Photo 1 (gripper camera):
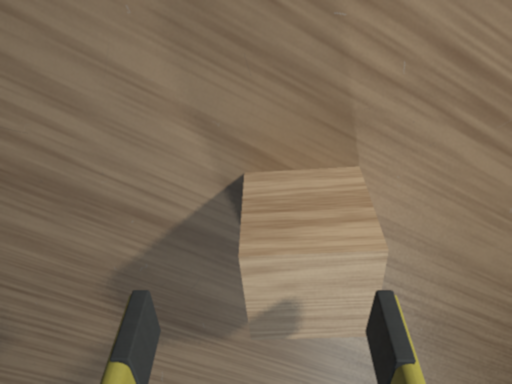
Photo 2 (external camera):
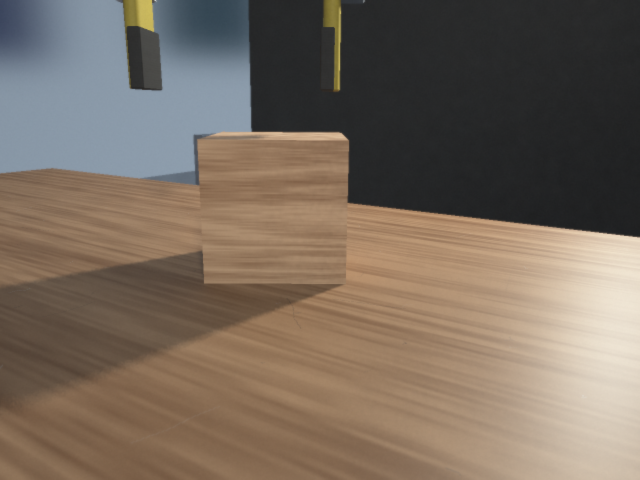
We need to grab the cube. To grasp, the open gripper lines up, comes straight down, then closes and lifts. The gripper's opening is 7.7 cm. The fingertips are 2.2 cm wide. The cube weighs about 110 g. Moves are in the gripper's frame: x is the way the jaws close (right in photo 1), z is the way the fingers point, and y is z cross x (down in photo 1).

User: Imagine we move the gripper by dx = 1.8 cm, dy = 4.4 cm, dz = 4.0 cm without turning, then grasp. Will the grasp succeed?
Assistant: Yes

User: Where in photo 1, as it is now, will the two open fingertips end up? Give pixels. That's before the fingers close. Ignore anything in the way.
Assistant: (222, 297) and (374, 297)
